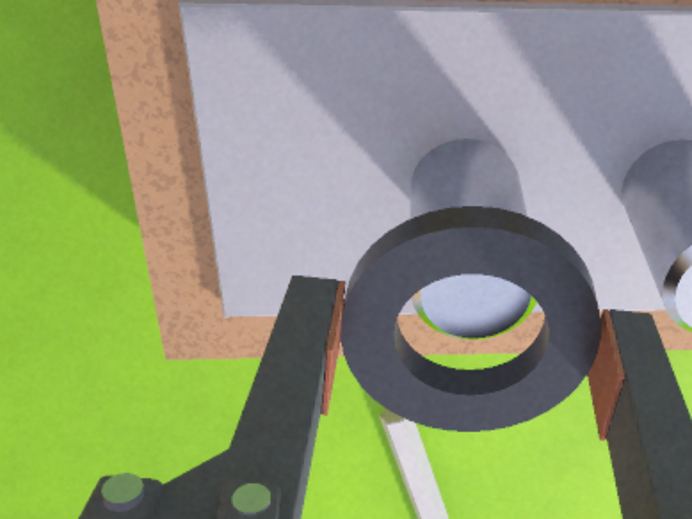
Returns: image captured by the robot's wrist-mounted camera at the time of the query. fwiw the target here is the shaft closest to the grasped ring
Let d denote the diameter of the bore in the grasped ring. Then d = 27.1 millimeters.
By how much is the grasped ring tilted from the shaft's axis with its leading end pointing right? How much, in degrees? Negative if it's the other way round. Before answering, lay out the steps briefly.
Leading end at (471, 312)
10 mm back along its center line: (471, 348)
If it were straight, that would be at (474, 348)
The difference has a component of 2.5 px left
At about 5.81 px/mm, that's 2.5 / 5.81 = 0.4 mm
Its tail end leans asin(0.4 / 10) = 2° that way, so its leading end points right
So: 2

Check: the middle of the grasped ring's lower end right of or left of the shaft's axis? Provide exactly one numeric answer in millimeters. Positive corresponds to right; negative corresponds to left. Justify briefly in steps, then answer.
Leading end at (471, 312), shaft at (476, 294)
Gap along the axis ≈ 3.0 mm
Pushed straight on, it lands at (470, 302)
Its miss has a component of 7.1 px left
Scale that way ≈ 5.42 px/mm
Offset = 7.1 / 5.42 = 1.3 mm
So: -1.3

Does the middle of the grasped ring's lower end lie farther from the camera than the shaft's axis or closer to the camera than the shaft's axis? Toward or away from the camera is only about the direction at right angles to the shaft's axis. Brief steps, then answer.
Leading end at (471, 312), shaft at (476, 294)
Gap along the axis ≈ 3.0 mm
Pushed straight on, it lands at (470, 302)
Its miss has a component of 7.4 px farther from the camera
Scale that way ≈ 4.36 px/mm
Offset = 7.4 / 4.36 = 1.7 mm
So: Farther
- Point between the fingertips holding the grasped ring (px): (470, 326)
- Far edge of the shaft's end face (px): (480, 338)
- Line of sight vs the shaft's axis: 37°
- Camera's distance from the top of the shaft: 16.2 cm
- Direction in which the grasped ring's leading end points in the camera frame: [-0.04, -0.52, 0.86]
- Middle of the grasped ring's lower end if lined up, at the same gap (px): (477, 304)
